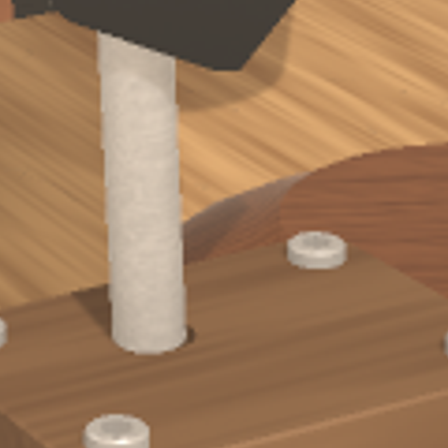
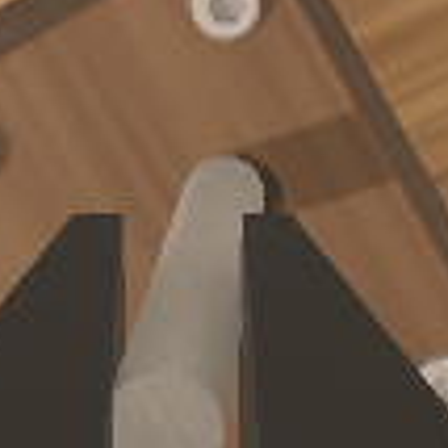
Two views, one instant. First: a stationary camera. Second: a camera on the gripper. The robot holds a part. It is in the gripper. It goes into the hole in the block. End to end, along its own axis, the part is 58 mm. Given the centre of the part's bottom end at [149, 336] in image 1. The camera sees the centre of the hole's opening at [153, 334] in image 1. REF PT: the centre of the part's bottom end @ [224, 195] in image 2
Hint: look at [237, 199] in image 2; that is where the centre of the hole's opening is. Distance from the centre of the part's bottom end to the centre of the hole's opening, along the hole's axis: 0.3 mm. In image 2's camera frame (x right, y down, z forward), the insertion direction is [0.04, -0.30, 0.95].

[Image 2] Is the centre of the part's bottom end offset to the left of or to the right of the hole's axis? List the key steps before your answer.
Tip at [224, 195], hole at [237, 199]
Gap along the axis ≈ 0.3 mm
Pushed straight in, it lands at [224, 194]
Its miss has a component of 13.6 px left
Scale that way ≈ 11.49 px/mm
Offset = 13.6 / 11.49 = 1.2 mm
Final answer: Left
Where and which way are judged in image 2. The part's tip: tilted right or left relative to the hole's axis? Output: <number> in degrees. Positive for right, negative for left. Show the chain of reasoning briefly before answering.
Tip at [224, 195]
50 mm back along its center line: [174, 385]
If it were straight, that would be at [211, 408]
The difference has a component of 37.6 px left
At about 16.38 px/mm, that's 37.6 / 16.38 = 2.3 mm
Its rear end leans asin(2.3 / 50) = 3° that way, so its tip points right
Final answer: 3
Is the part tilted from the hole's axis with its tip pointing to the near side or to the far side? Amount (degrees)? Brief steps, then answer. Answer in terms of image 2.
Tip at [224, 195]
50 mm back along its center line: [174, 385]
If it were straight, that would be at [211, 408]
The difference has a component of 20.2 px to the near side
At about 15.29 px/mm, that's 20.2 / 15.29 = 1.3 mm
Its rear end leans asin(1.3 / 50) = 1° that way, so its tip points to the far side
Final answer: Far side, 1°
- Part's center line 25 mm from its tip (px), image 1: [138, 100]
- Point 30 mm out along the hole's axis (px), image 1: [149, 46]
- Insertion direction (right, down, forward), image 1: [0.07, 0.95, 0.29]
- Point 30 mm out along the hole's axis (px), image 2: [233, 309]
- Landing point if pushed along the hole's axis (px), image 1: [149, 339]
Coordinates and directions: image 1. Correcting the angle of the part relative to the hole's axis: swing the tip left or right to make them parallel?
Left
